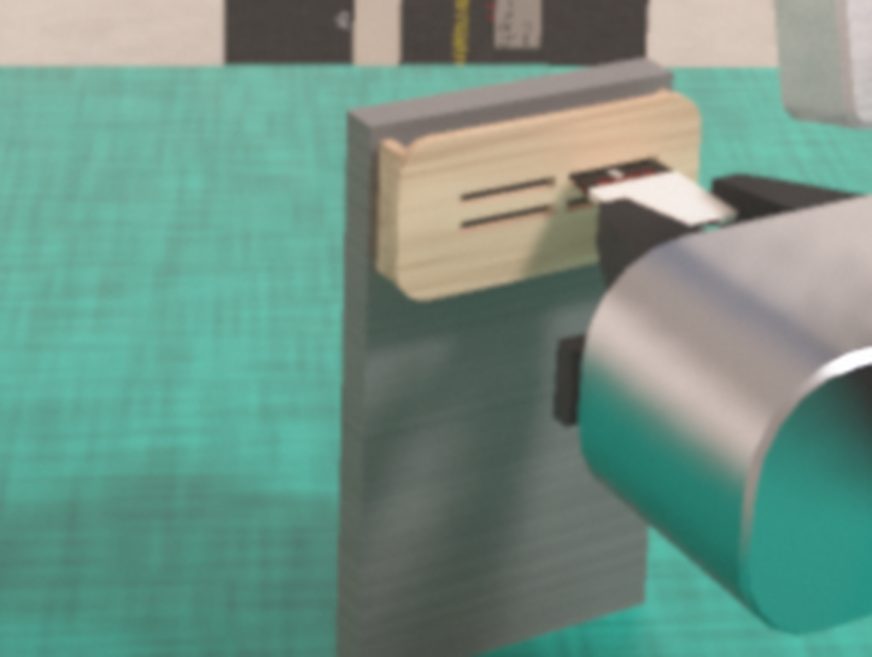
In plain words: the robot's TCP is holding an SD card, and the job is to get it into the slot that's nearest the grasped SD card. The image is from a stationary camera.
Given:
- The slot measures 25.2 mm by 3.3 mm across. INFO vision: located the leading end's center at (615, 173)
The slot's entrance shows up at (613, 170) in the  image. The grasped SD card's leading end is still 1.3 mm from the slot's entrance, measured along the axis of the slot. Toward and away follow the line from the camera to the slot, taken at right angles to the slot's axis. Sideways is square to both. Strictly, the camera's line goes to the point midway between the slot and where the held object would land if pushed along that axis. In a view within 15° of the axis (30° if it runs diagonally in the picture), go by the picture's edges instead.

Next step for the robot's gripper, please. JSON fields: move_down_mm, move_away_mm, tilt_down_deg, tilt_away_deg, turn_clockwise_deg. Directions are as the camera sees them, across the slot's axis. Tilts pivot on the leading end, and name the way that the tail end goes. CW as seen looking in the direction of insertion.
{"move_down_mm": -0.2, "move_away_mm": 0.2, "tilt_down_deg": -2, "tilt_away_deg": -1, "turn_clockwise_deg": 0}
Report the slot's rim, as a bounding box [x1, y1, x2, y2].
[567, 155, 658, 186]
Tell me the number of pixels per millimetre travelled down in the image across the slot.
4.3
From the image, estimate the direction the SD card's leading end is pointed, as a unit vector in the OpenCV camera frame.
[-0.55, -0.29, 0.78]
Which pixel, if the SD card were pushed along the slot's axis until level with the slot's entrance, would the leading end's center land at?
(612, 171)
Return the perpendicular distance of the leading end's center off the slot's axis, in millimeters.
0.3
